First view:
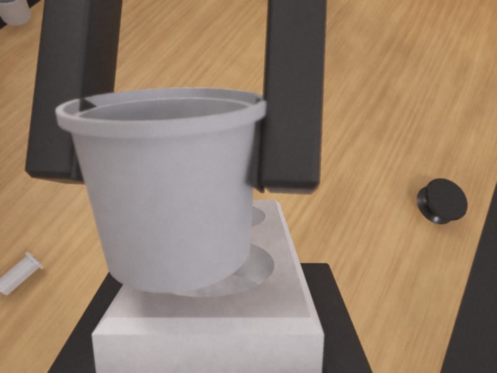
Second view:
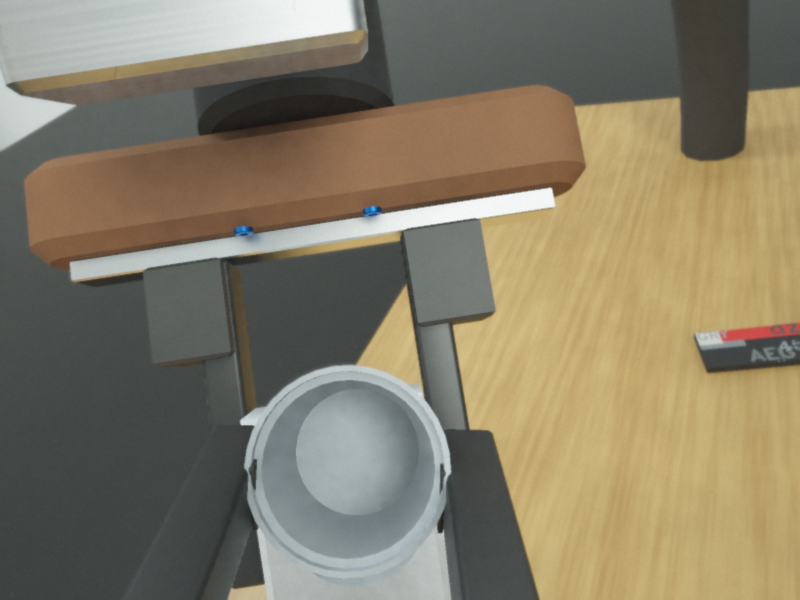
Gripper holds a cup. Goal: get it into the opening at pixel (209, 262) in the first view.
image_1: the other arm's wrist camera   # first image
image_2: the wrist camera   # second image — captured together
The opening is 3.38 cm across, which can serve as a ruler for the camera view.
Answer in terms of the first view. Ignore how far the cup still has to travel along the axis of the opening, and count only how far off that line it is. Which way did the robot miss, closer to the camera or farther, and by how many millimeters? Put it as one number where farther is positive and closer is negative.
-18 mm
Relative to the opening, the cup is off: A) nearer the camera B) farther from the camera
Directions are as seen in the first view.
A
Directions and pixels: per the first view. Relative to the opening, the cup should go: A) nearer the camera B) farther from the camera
B
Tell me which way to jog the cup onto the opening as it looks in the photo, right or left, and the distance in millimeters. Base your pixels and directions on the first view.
Right, 7 millimeters
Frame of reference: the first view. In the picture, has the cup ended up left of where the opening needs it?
Yes
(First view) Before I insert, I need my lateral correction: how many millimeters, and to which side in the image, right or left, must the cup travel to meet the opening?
7 mm, right
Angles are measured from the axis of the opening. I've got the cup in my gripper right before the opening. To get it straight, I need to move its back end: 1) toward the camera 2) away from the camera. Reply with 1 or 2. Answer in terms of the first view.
2
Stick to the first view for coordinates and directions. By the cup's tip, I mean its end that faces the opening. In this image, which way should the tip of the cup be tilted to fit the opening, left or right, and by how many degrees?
Left, 2 degrees
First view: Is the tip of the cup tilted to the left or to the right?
The tip is tilted to the right.
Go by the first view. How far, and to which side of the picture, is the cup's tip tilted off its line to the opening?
2° to the right
